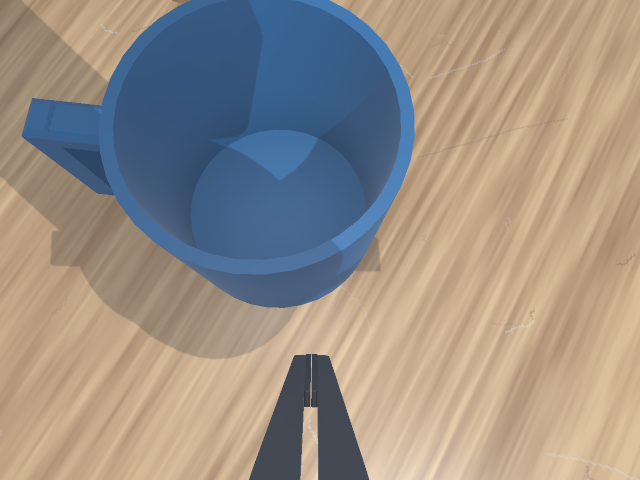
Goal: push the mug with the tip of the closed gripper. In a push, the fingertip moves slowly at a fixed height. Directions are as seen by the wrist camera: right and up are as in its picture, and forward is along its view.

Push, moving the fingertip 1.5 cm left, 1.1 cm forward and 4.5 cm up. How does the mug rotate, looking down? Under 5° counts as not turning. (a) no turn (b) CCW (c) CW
a
